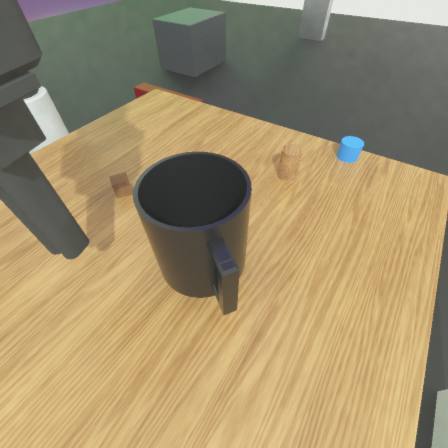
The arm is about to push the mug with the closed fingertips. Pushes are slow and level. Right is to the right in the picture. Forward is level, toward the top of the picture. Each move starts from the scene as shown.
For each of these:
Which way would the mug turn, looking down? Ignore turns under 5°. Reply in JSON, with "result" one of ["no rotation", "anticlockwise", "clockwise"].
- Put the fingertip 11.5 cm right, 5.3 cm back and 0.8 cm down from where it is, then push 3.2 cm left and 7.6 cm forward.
{"result": "clockwise"}
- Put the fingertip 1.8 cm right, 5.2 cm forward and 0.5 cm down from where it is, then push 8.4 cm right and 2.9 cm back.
{"result": "no rotation"}
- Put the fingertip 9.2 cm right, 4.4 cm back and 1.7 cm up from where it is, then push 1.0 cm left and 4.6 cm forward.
{"result": "clockwise"}
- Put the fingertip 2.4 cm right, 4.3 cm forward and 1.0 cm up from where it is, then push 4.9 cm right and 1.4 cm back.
{"result": "no rotation"}
